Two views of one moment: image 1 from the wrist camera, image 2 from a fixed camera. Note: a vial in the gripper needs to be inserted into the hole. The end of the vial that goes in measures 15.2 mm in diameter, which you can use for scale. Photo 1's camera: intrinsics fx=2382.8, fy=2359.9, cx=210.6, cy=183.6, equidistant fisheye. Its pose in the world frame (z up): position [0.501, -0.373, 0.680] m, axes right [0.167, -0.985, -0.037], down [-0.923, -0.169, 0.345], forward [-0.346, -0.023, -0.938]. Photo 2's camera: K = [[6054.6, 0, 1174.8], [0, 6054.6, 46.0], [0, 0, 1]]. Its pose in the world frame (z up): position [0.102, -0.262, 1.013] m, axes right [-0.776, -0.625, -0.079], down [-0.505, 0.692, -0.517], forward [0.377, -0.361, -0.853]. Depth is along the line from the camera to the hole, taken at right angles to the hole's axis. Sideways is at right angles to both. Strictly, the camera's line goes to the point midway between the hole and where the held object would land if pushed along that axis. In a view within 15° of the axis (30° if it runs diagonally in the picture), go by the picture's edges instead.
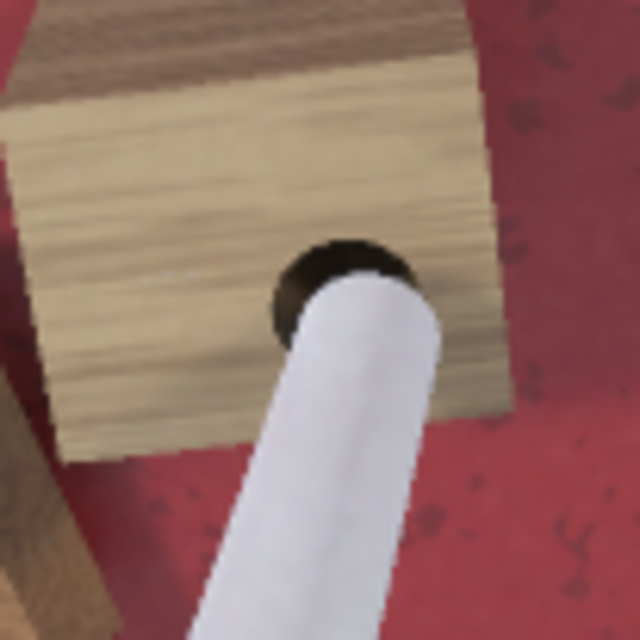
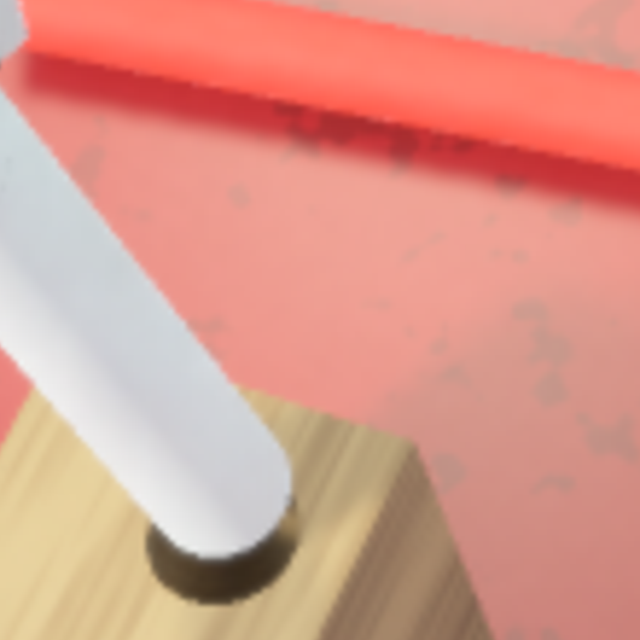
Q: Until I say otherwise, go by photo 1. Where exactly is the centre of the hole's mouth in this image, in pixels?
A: (348, 309)
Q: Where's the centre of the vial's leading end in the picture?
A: (370, 335)
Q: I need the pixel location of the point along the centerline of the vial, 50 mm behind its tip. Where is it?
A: (305, 563)
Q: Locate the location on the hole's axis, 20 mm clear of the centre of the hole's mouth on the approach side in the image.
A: (351, 386)
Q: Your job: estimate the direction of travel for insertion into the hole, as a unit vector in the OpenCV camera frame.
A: [0.04, -0.35, 0.94]
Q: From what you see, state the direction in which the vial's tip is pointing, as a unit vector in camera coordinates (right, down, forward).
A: [0.17, -0.35, 0.92]
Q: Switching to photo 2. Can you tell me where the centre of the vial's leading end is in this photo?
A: (224, 491)
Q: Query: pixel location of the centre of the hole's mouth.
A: (223, 534)
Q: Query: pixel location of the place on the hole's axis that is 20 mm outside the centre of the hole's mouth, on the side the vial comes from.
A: (182, 449)
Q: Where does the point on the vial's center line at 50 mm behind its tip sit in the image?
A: (84, 322)
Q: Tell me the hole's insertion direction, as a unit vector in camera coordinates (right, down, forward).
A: [0.08, 0.52, 0.85]
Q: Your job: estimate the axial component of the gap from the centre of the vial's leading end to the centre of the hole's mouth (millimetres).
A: 6.4 mm
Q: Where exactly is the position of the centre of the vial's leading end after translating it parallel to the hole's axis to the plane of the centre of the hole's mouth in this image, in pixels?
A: (236, 518)
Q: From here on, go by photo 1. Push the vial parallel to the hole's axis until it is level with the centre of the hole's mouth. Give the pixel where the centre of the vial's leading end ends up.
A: (369, 311)
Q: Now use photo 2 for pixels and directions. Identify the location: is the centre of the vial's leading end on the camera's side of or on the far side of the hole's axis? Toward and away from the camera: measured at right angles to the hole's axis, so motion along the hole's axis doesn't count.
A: Far side
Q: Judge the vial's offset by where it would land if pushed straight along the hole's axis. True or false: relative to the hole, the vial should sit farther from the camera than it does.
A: False
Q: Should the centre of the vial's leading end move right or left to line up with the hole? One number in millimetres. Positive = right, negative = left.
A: -2.0
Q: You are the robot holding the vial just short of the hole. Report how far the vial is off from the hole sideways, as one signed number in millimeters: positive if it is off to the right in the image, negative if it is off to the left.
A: +2.0 mm
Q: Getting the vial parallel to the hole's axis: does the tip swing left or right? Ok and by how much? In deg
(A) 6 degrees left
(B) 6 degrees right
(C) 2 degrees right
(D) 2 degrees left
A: A
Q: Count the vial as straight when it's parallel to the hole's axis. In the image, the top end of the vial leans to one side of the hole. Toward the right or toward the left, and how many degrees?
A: Toward the left, 6°
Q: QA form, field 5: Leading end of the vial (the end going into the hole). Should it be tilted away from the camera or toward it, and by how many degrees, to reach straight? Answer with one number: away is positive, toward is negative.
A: -5°
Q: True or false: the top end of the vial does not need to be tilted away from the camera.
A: False
